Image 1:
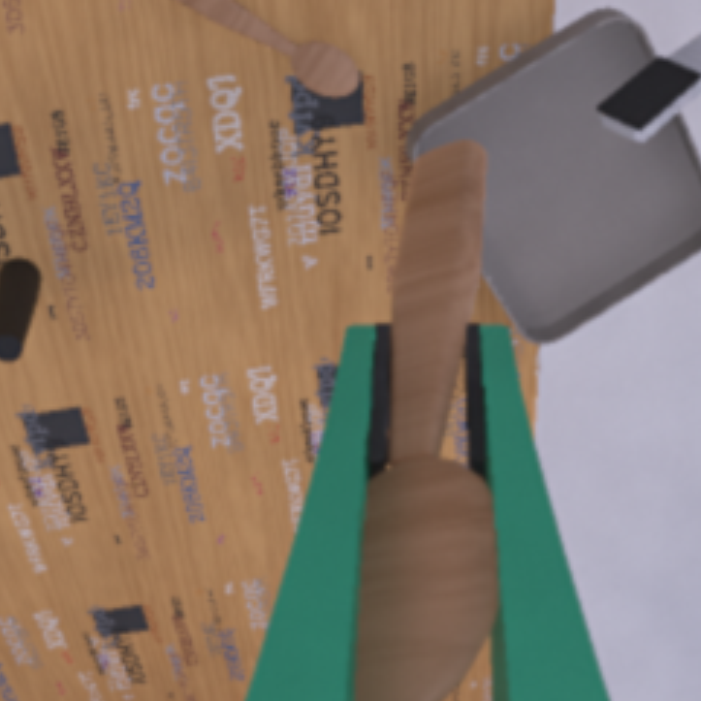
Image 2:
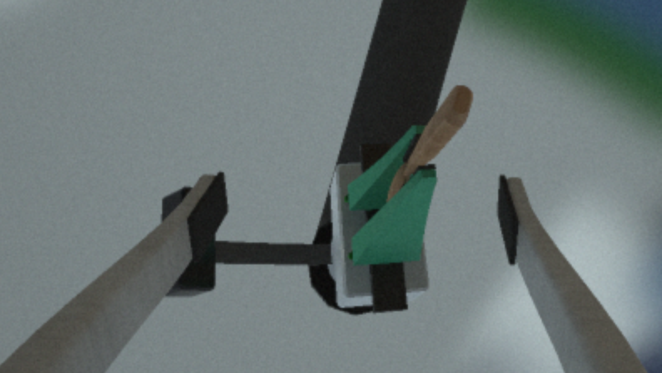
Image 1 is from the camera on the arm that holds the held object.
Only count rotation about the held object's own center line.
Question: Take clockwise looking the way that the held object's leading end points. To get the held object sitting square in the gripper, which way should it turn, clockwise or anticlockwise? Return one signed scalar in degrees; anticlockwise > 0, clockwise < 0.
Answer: -24
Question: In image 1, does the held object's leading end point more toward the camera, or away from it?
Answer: away
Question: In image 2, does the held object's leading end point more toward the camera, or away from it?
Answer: toward
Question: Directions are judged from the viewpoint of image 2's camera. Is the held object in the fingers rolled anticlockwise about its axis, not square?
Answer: no
